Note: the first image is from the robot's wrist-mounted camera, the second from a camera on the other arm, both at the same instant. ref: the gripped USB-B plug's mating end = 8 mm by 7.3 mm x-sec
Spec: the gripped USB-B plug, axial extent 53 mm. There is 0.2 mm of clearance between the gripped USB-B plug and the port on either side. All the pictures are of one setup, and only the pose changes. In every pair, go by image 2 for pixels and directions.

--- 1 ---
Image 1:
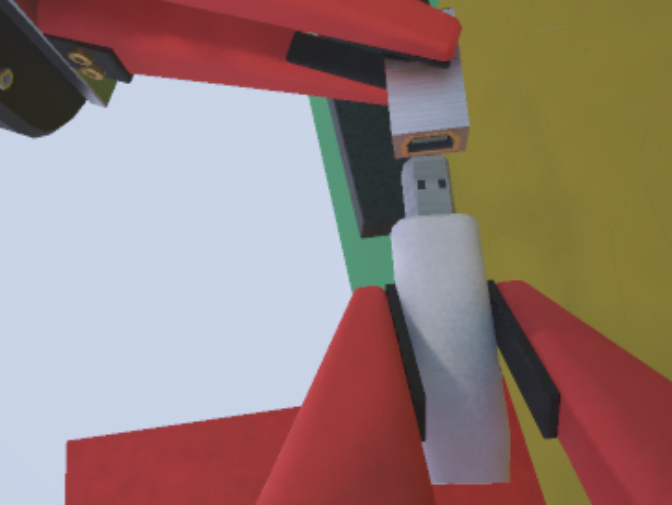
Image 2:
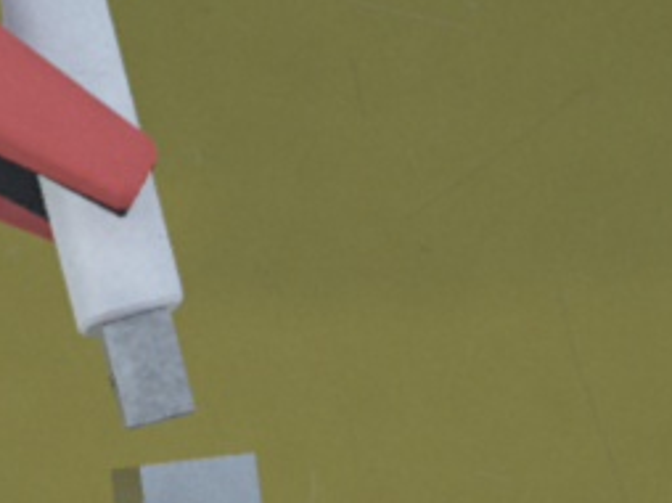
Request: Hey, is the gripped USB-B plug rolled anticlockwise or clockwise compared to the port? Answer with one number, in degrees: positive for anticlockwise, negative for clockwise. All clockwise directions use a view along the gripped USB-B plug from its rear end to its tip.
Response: -8

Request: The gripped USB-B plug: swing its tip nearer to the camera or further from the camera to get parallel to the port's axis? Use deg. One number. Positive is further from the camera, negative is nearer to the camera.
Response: -2

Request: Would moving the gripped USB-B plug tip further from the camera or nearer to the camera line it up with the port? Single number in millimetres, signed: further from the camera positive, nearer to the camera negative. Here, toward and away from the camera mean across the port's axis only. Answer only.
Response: 2

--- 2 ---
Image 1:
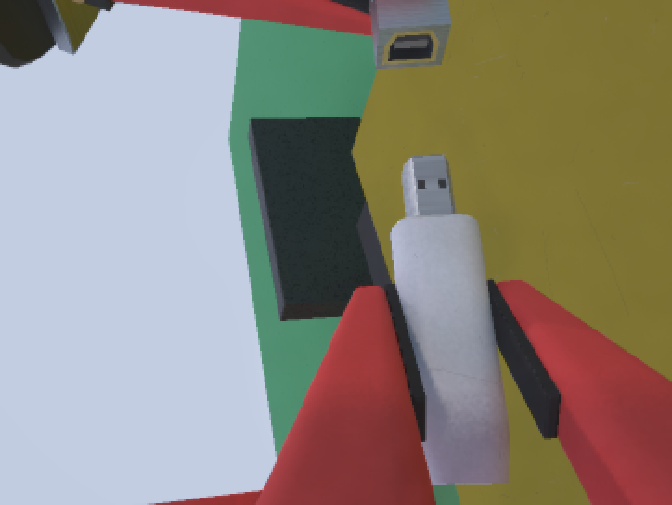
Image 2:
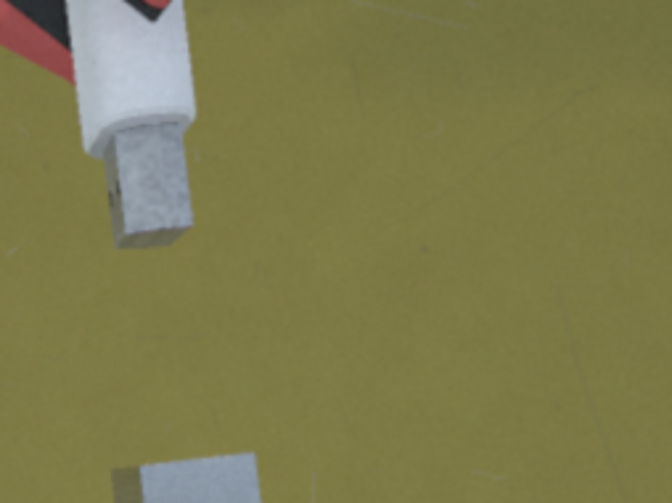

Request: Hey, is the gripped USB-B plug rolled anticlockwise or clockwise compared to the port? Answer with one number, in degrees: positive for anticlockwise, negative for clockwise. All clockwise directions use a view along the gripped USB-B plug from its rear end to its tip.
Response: 0

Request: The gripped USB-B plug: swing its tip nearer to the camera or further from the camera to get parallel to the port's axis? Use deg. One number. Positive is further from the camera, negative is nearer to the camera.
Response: 0

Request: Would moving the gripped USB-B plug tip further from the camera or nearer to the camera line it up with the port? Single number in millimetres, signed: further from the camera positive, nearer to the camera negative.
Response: 0

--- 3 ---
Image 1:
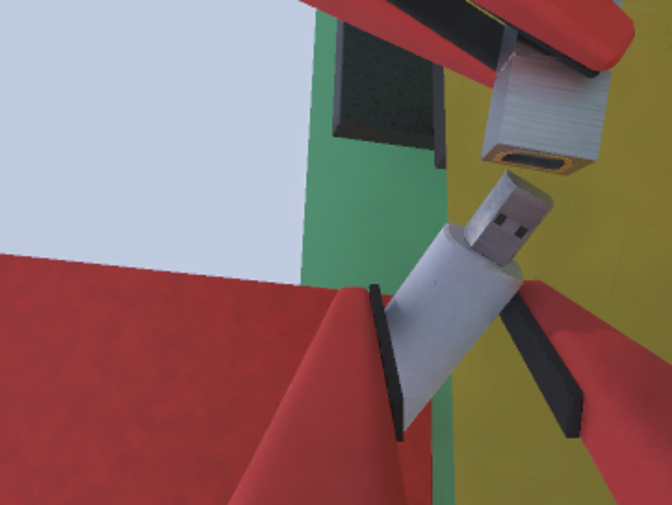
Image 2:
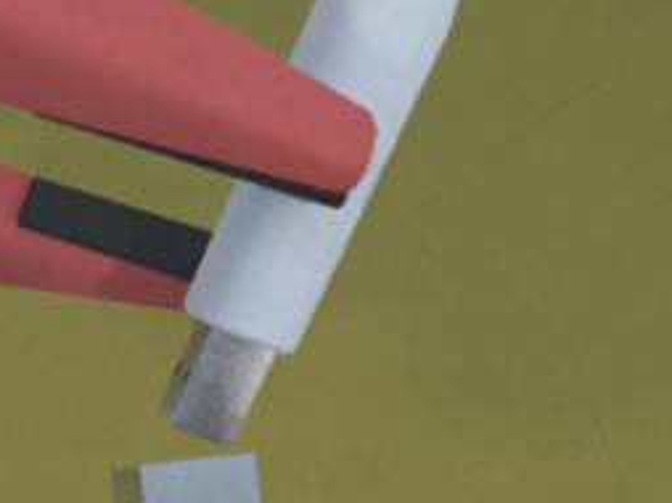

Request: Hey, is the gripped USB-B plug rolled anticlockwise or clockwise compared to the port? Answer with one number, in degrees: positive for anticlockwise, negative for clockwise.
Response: 0

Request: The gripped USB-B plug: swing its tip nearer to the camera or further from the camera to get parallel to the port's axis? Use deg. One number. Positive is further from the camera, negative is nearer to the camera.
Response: -14

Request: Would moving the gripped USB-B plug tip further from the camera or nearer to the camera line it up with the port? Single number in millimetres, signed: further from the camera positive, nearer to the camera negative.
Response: -2

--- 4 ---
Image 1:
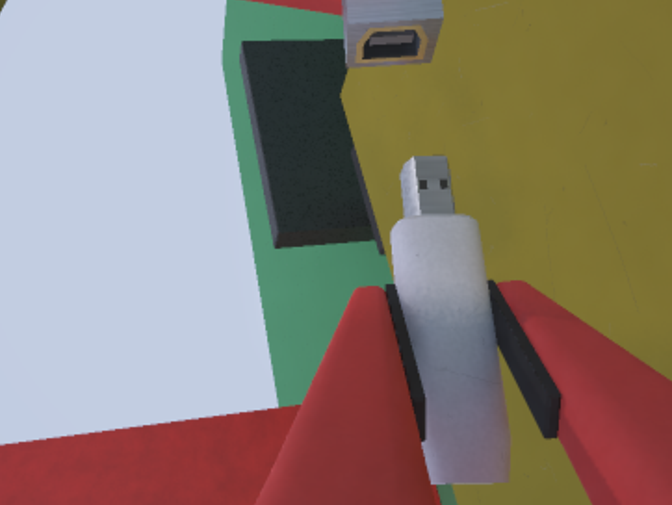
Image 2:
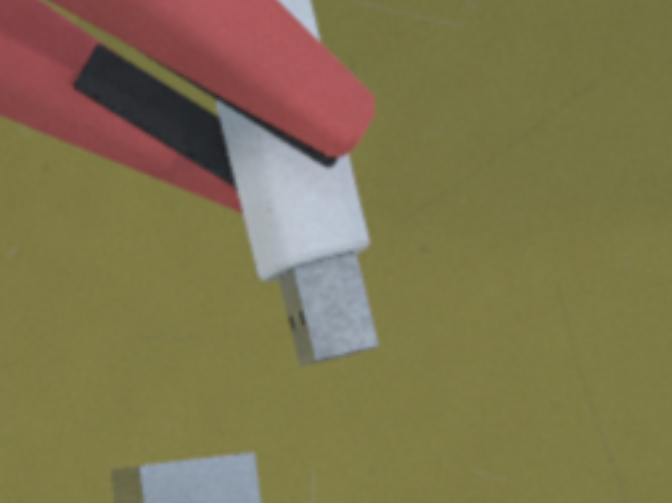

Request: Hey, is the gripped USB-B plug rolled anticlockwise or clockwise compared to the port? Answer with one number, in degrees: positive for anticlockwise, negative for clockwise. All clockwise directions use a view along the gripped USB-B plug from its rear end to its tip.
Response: -5

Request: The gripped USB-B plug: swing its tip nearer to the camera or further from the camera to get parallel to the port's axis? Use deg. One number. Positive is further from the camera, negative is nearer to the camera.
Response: -3

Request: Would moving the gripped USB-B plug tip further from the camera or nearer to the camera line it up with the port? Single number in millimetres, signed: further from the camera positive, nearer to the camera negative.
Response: -16

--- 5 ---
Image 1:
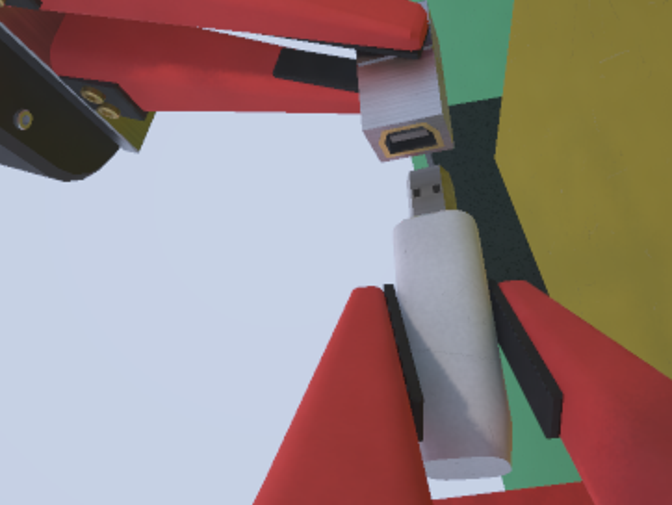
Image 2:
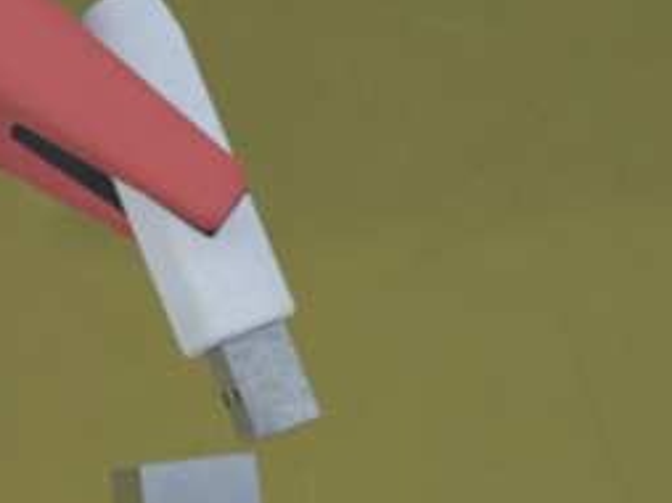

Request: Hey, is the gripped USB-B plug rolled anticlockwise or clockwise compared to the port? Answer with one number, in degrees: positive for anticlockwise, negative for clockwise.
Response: 1

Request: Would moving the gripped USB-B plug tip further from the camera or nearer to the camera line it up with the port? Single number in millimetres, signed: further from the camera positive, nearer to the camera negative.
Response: -5
